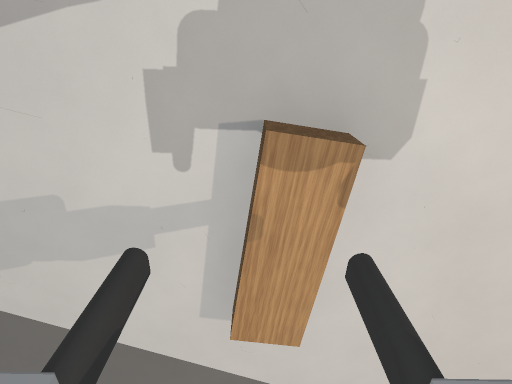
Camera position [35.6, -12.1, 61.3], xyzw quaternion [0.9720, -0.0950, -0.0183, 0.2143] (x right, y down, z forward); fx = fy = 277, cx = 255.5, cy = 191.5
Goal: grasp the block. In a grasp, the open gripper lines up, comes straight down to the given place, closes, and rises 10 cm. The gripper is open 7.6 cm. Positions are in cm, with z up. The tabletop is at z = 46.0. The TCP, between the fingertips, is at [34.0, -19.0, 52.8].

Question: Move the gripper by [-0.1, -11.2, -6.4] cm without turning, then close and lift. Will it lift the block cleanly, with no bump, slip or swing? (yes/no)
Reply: no

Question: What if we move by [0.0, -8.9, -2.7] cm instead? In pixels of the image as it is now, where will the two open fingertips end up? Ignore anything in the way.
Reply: [216, 350] and [341, 352]

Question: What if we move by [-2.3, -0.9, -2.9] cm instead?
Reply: [133, 246] and [284, 250]

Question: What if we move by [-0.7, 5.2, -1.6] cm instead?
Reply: [96, 124] and [305, 131]

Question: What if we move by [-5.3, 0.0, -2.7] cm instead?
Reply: [64, 244] and [220, 248]
